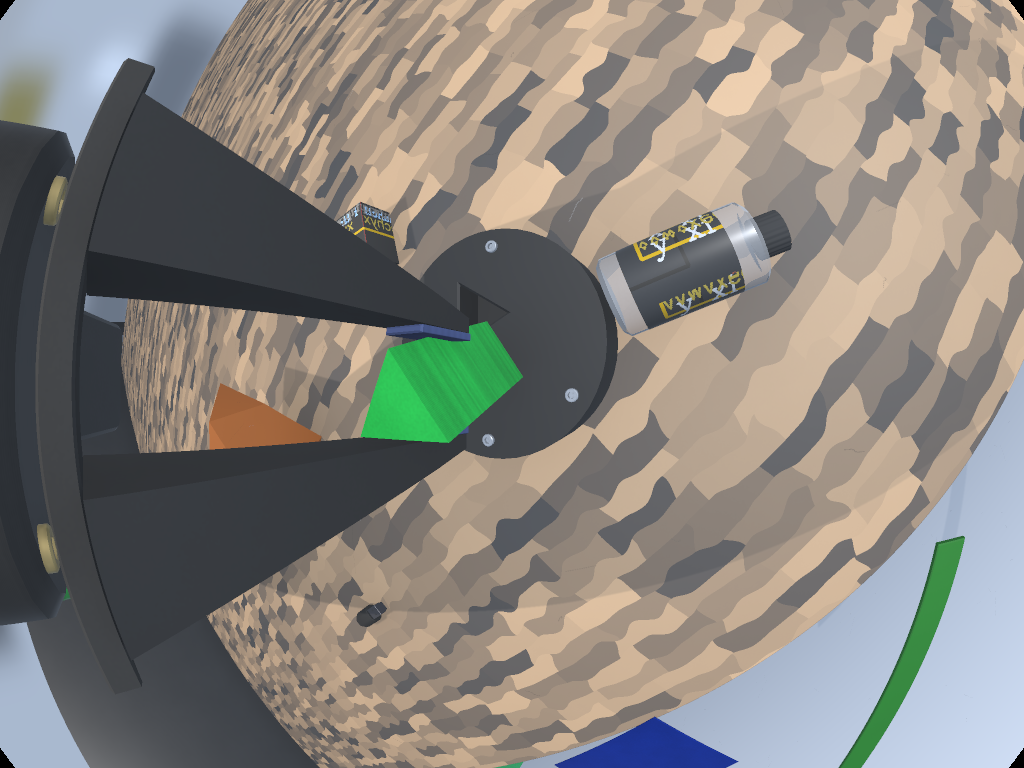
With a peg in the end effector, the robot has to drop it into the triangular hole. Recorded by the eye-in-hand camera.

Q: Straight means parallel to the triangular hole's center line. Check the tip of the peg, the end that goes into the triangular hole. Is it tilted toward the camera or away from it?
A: Away from it

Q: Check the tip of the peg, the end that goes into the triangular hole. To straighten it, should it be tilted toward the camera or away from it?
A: Toward the camera

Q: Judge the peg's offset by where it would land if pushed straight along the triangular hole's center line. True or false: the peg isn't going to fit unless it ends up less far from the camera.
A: False

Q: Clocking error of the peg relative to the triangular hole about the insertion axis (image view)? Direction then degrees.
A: CW 29 deg

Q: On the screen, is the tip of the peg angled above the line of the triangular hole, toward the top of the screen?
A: Yes

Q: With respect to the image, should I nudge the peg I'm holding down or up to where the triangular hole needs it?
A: up

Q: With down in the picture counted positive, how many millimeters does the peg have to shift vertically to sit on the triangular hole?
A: -17.0 mm

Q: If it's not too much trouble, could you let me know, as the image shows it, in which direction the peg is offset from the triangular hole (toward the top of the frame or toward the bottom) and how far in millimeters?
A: Toward the bottom of the frame, 17.0 mm
